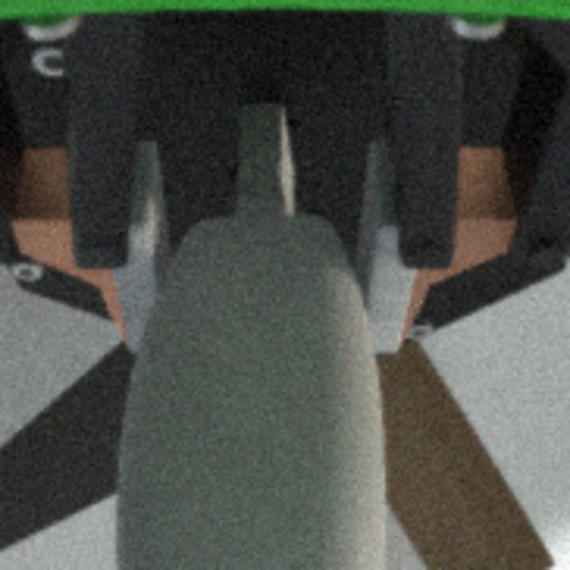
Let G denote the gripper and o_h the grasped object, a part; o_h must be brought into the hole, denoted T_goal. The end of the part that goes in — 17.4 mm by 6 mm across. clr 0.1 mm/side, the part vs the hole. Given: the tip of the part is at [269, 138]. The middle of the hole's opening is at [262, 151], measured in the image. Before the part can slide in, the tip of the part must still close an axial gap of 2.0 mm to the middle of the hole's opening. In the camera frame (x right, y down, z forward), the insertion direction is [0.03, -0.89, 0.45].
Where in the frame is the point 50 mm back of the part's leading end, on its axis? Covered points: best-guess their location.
[260, 444]
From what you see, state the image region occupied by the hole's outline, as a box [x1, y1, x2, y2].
[230, 114, 296, 184]
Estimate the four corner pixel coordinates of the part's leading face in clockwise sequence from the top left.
[243, 105], [281, 102], [292, 168], [257, 170]
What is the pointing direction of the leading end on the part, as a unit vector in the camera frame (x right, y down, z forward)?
[0.03, -0.89, 0.45]
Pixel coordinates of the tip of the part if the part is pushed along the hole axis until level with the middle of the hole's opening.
[269, 127]
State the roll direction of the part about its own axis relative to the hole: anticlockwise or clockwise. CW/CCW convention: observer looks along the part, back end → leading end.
anticlockwise
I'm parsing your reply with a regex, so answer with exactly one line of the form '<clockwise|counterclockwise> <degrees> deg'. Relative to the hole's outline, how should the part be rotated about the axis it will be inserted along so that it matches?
clockwise 23 deg
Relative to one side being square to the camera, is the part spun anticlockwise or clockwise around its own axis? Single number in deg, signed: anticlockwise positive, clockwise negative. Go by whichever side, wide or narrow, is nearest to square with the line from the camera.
8
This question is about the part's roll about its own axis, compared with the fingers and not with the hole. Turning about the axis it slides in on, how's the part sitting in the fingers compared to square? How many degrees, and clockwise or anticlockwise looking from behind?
7 degrees anticlockwise
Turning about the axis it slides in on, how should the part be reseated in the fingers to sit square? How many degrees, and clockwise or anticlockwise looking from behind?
7 degrees clockwise
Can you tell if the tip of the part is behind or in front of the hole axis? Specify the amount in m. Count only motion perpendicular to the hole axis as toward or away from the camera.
in front, 0.0061 m
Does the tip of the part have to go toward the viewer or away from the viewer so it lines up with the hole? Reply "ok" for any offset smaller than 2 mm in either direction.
away
